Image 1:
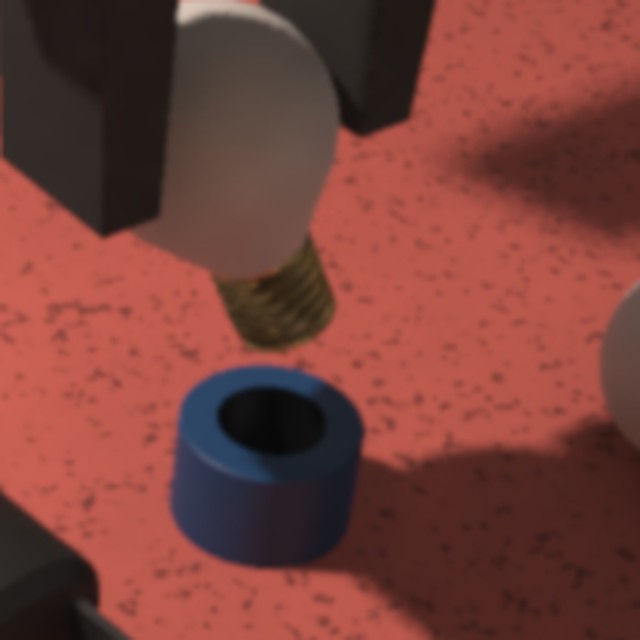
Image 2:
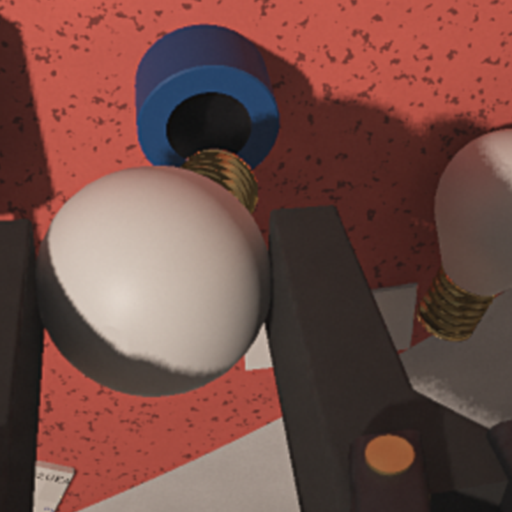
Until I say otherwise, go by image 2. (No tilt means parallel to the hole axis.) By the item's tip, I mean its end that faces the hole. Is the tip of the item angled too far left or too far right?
Too far right
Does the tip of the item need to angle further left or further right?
Further left
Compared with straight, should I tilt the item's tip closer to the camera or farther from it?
Closer to the camera.
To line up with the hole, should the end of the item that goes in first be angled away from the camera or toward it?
toward
